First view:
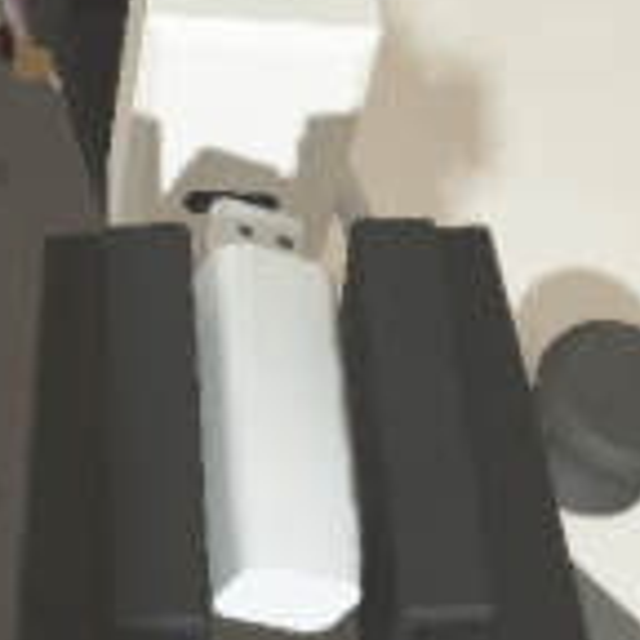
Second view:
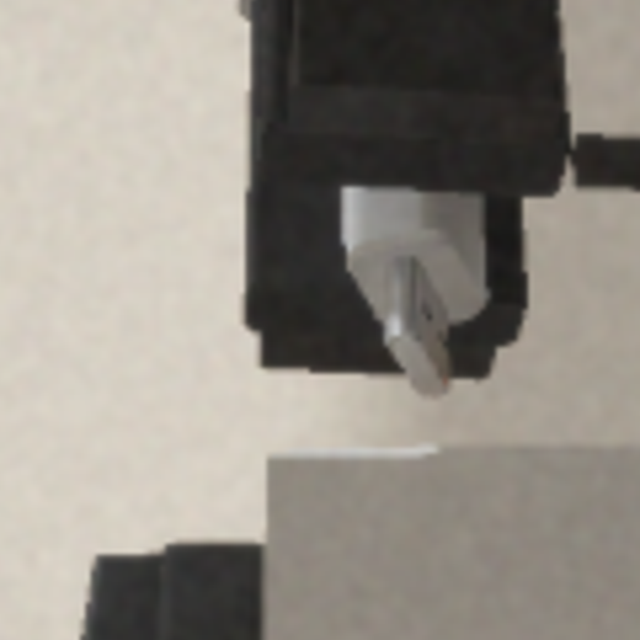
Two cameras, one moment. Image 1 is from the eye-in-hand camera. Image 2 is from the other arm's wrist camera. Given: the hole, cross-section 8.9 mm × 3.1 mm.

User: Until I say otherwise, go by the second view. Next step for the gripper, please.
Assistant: Roll the held piece 19° anticlockwise, as seen from its rear end. Shift the held piece 11.0 mm to the right and 0.9 mm further from the camera. Then push it straight in.
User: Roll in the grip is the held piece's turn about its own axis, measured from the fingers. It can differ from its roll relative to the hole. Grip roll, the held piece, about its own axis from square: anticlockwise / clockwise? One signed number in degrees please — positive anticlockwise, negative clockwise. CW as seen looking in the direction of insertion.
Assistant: -25
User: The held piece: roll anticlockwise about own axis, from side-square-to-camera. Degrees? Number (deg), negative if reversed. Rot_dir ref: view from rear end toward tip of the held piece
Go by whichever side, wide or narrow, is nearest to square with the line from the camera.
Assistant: -17
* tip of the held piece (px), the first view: [255, 215]
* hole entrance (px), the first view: [231, 203]
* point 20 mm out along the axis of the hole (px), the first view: [244, 379]
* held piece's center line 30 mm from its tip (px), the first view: [280, 522]
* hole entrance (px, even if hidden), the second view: [589, 511]
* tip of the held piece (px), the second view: [419, 369]
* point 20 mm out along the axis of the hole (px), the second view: [571, 268]
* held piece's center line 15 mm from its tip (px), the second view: [414, 198]
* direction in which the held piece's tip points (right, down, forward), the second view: [0.01, 0.86, -0.51]
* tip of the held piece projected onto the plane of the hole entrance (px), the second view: [423, 512]
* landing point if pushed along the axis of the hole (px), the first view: [247, 118]
